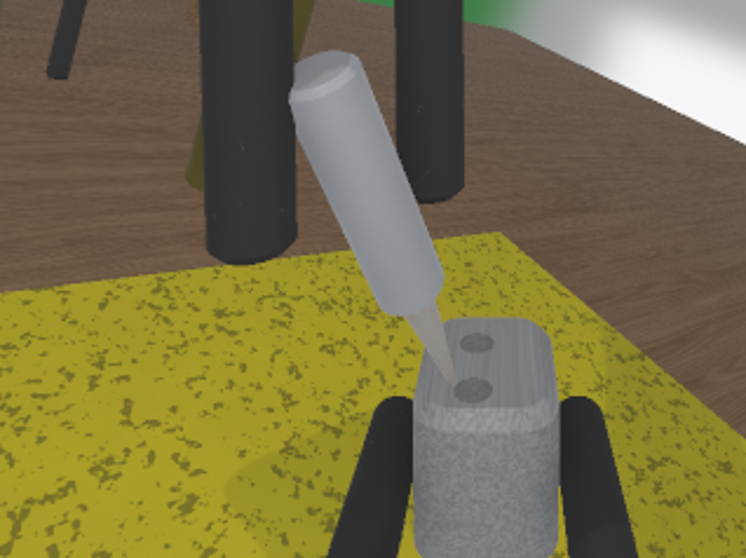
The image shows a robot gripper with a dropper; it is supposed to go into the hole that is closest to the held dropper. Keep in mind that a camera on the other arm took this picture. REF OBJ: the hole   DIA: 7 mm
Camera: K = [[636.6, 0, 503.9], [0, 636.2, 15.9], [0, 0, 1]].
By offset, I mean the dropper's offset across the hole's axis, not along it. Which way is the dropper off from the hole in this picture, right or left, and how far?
Left, 3 mm

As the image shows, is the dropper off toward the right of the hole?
No

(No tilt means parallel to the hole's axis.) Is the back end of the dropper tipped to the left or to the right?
left

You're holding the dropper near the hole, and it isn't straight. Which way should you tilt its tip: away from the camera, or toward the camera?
toward

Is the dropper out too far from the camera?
No

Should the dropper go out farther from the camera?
Yes

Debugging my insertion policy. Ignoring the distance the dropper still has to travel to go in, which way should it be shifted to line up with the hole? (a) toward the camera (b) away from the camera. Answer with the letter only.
b
